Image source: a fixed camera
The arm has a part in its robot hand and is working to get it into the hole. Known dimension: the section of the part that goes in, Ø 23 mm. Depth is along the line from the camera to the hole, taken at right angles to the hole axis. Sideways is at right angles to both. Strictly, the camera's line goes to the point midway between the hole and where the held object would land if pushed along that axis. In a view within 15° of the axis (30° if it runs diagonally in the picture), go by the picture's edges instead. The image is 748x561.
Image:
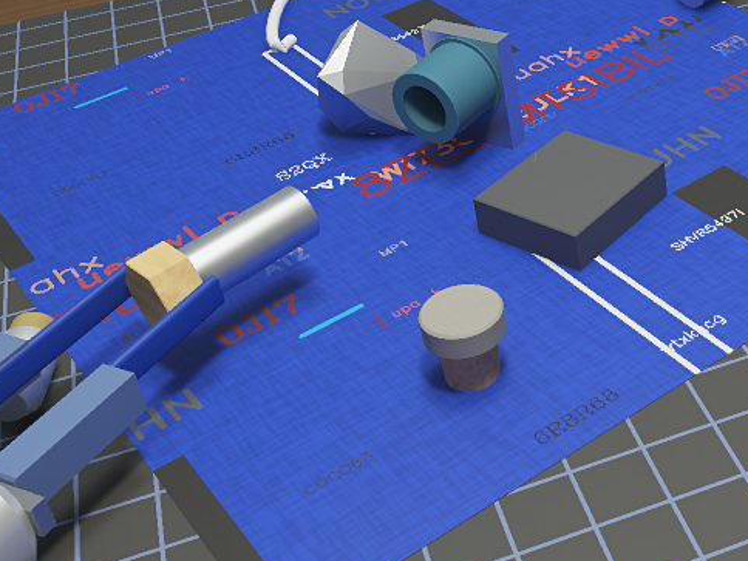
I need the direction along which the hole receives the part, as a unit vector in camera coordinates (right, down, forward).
[0.48, -0.49, 0.73]
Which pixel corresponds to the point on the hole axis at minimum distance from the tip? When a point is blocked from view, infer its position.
(299, 209)
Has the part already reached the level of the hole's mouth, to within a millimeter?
no
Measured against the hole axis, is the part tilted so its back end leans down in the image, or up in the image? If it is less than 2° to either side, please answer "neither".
up
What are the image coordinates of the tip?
(301, 211)
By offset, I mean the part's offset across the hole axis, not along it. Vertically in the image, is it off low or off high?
Low
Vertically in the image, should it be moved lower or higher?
Higher
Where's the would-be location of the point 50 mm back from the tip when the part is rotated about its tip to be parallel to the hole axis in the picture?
(211, 284)
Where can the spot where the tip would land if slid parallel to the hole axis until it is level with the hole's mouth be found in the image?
(426, 111)
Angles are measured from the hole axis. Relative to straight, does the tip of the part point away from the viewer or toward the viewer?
toward
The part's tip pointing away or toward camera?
toward
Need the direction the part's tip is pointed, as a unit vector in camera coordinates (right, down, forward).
[0.66, -0.45, 0.60]
